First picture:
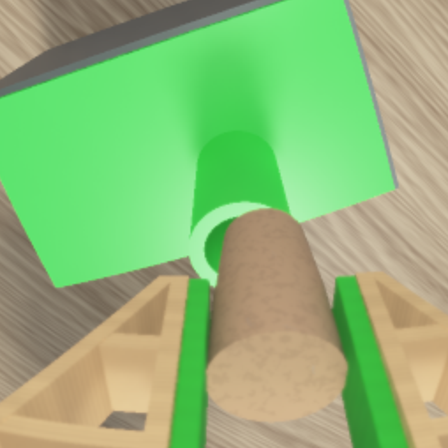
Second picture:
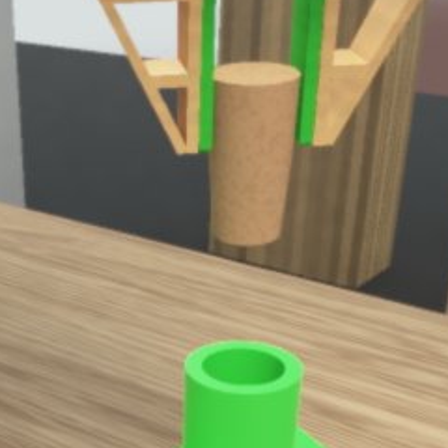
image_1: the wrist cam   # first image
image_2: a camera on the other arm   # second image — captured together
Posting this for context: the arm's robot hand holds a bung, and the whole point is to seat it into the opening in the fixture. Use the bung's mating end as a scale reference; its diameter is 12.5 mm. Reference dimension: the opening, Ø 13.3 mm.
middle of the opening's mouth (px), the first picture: (243, 249)
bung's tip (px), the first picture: (264, 242)
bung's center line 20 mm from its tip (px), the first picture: (274, 350)
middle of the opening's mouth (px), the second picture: (243, 366)
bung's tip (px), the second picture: (246, 232)
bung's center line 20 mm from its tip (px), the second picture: (252, 103)
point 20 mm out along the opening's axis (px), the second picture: (251, 244)
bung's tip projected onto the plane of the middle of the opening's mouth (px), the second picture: (239, 333)
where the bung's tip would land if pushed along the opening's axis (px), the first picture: (255, 186)

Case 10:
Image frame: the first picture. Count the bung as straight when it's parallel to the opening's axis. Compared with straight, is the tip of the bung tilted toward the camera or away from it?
The tip is tilted 3° toward the camera.

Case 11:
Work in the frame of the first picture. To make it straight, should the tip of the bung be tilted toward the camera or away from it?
The tip should be tilted 3° away from the camera.

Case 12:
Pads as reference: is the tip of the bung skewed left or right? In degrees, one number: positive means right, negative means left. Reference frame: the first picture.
0

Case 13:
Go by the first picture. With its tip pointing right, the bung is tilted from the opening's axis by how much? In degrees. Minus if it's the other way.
2

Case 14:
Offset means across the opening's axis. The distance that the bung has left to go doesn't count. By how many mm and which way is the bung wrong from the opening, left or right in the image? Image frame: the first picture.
3.2 mm right

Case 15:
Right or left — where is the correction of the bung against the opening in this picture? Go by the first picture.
Left

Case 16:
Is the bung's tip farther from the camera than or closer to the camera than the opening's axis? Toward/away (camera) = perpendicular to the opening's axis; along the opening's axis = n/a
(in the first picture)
closer

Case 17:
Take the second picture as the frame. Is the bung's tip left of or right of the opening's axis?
left

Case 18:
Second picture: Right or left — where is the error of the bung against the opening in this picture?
Left

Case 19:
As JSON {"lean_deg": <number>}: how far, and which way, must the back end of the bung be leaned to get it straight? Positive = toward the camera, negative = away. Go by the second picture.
{"lean_deg": -3}

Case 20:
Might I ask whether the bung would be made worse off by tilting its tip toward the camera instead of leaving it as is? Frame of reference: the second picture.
No
